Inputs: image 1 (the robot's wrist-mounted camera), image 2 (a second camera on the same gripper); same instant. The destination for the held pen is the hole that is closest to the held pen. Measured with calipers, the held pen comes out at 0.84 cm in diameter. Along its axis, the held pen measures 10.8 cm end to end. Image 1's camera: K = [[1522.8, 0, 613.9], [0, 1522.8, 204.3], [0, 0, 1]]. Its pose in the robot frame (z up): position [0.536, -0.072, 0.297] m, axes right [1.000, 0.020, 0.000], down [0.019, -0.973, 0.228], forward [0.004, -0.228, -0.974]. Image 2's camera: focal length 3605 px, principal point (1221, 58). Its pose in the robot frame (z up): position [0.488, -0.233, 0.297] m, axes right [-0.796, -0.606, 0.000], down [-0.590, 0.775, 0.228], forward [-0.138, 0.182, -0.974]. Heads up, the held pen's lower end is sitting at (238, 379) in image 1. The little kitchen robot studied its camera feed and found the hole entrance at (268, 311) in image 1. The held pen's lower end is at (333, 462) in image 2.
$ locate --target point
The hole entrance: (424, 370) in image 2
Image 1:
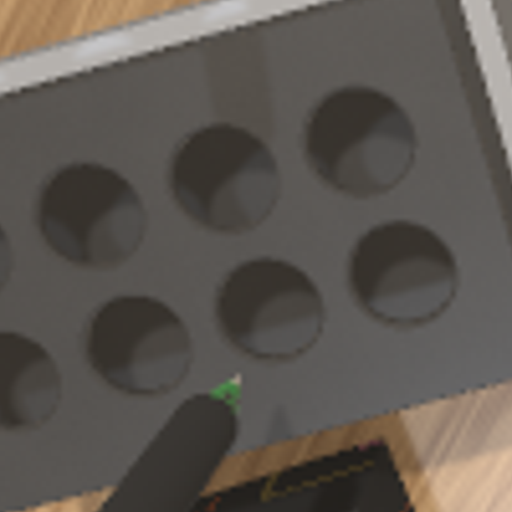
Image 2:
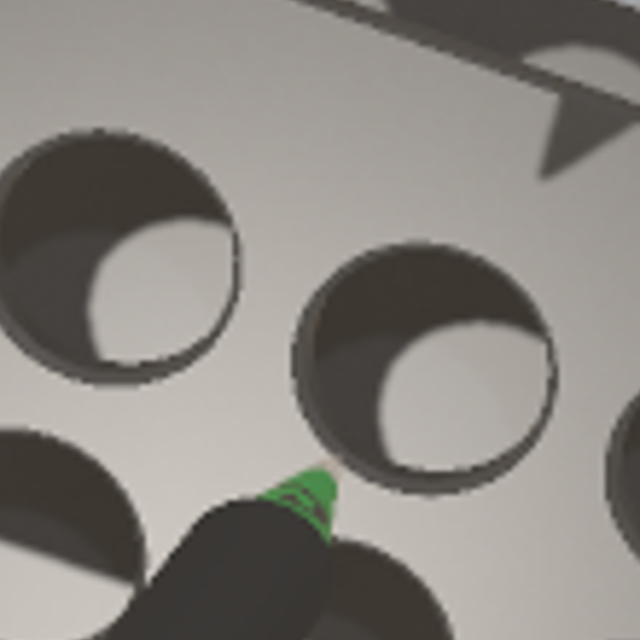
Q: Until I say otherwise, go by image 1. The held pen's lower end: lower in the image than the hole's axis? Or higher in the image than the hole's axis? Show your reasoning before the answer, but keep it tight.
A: Leading end at (238, 379), hole at (268, 311)
Gap along the axis ≈ 24.9 mm
Pushed straight in, it lands at (277, 324)
Its miss has a component of 13.1 px toward the bottom of the picture
Scale that way ≈ 6.21 px/mm
Offset = 13.1 / 6.21 = 2.1 mm
So: Lower

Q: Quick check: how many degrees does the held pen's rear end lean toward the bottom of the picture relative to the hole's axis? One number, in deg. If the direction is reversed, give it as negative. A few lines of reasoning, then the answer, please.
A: Leading end at (238, 379)
30 mm back along its center line: (178, 464)
If it were straight, that would be at (178, 464)
The difference has a component of 0.2 px toward the top of the picture
At about 7.85 px/mm, that's 0.2 / 7.85 = 0.0 mm
Its rear end leans asin(0.0 / 30) = 0° that way
So: 0

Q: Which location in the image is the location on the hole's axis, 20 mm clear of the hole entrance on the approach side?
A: (236, 353)

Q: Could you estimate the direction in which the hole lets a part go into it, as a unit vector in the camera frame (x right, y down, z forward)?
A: [0.00, -0.23, 0.97]

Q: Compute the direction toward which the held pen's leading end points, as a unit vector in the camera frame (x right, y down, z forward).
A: [0.00, -0.23, 0.97]

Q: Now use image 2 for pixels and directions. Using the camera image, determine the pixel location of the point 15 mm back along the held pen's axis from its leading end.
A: (267, 555)

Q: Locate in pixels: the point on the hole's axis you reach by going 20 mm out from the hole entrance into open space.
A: (352, 474)

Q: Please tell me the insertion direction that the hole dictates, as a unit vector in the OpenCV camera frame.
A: [0.00, -0.23, 0.97]

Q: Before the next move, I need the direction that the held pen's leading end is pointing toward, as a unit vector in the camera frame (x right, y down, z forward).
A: [0.00, -0.23, 0.97]

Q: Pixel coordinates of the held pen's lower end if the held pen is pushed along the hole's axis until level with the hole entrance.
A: (425, 333)
